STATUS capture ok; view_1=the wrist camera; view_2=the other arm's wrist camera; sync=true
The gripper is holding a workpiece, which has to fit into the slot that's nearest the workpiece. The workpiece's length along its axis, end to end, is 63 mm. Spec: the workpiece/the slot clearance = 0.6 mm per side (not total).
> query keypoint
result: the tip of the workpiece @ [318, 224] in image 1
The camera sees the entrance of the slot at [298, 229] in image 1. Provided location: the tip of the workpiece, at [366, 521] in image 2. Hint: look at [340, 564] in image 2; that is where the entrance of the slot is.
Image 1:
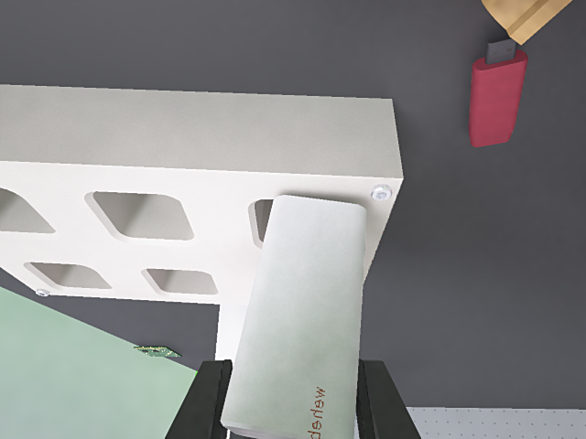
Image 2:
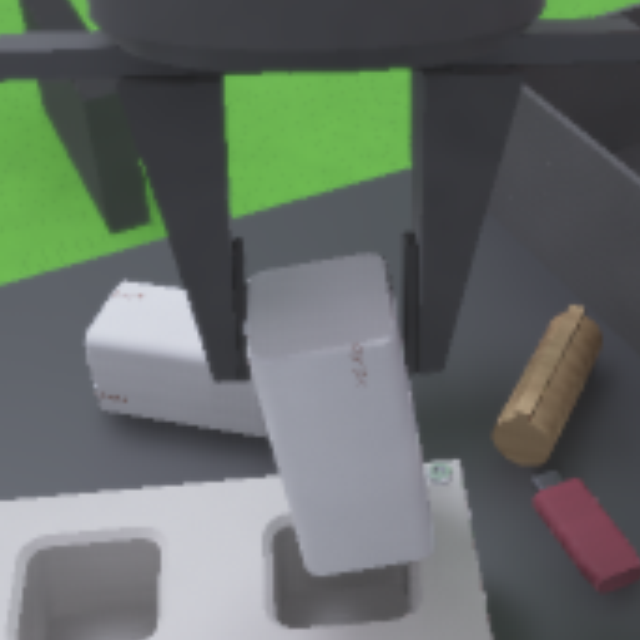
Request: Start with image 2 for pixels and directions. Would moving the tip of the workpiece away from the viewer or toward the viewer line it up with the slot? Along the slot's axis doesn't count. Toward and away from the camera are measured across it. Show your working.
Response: Image 2: leading end at [366, 521], slot at [340, 564]
Image 1: leading end at [318, 224], slot at [298, 229]
Let g be the gap along the axis, d the offset away from image 2's camera, and s the offset to the right in image 2
s ≈ 6.7 mm
In image 2 it looks 9.1 mm out along the axis: 0.66 g + 0.75 d - 0.01 s = 9.1
In image 1 it looks -2.1 mm out along the axis: 0.84 g - 0.54 d - 0.01 s = -2.1
Solving: g = 3.5 mm, d = 9.2 mm
So: Toward
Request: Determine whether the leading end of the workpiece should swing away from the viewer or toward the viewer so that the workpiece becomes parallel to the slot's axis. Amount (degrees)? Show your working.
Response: Leading end at [366, 521]
50 mm back along its center line: [329, 355]
If it were straight, that would be at [354, 351]
The difference has a component of 0.1 px toward the viewer
At about 3.18 px/mm, that's 0.1 / 3.18 = 0.0 mm
Its tail end leans asin(0.0 / 50) = 0° that way
So: 0°
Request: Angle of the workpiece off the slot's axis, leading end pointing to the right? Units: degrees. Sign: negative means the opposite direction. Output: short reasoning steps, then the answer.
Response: Leading end at [366, 521]
50 mm back along its center line: [329, 355]
If it were straight, that would be at [354, 351]
The difference has a component of 25.3 px to the left
At about 4.91 px/mm, that's 25.3 / 4.91 = 5.2 mm
Its tail end leans asin(5.2 / 50) = 6° that way, so its leading end points to the right
So: +6
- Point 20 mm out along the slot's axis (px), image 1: [295, 280]
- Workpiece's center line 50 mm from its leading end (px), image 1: [294, 382]
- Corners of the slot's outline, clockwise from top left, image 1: [252, 202], [345, 206], [336, 252], [259, 248]
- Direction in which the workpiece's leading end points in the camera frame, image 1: [0.16, -0.82, 0.56]
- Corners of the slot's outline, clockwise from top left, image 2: [270, 520], [402, 508], [416, 611], [274, 625]
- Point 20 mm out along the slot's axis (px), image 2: [335, 502]
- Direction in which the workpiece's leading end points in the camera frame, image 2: [0.15, 0.73, 0.66]
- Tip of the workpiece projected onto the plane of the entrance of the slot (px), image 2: [367, 531]
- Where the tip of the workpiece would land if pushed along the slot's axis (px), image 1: [318, 216]
